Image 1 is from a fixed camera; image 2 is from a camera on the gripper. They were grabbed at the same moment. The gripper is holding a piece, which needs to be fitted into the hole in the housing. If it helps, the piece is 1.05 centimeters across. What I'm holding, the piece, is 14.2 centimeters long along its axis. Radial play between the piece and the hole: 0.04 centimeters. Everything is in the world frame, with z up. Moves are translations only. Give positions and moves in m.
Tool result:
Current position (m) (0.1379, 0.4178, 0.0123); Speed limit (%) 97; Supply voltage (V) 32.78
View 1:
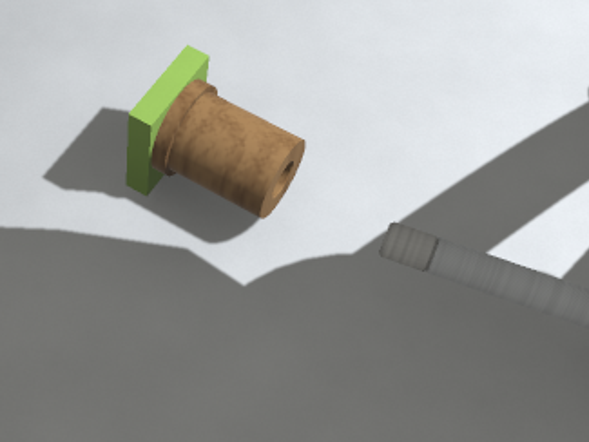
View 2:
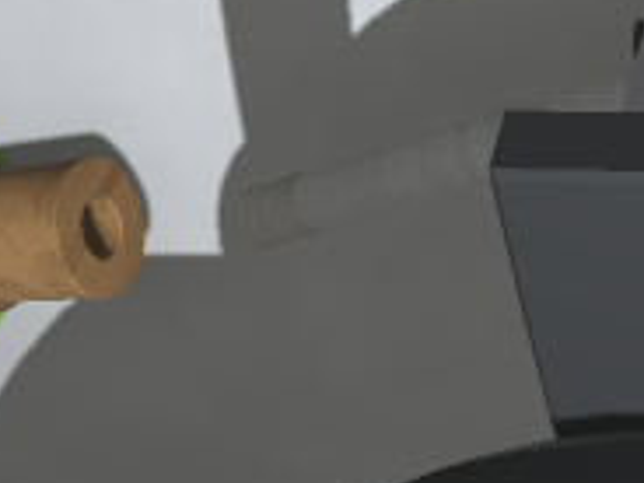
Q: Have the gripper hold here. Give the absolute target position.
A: (0.1379, 0.4178, 0.0123)
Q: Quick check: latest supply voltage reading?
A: 32.78 V
